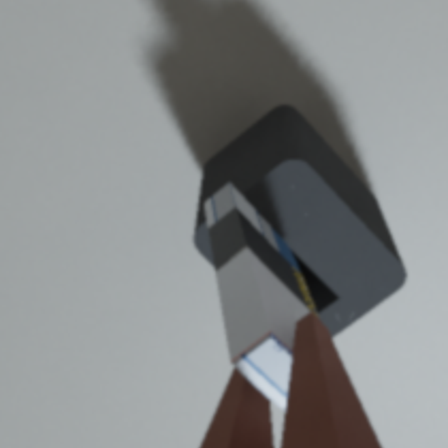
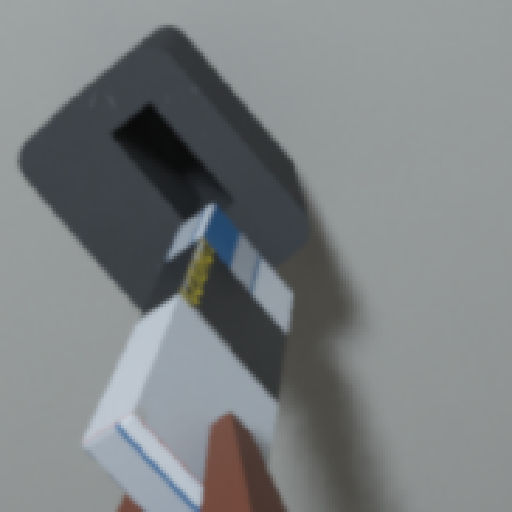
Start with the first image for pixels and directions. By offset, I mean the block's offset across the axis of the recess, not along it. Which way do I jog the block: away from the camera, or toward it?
away
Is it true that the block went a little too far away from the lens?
No
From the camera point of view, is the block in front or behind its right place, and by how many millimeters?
In front, 19.9 mm
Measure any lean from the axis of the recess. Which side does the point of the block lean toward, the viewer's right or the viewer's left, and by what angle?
The viewer's left, 5.7°
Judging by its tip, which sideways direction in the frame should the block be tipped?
Right
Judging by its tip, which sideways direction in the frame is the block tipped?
Left
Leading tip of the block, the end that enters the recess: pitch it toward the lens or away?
Toward the lens
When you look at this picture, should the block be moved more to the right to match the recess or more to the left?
right
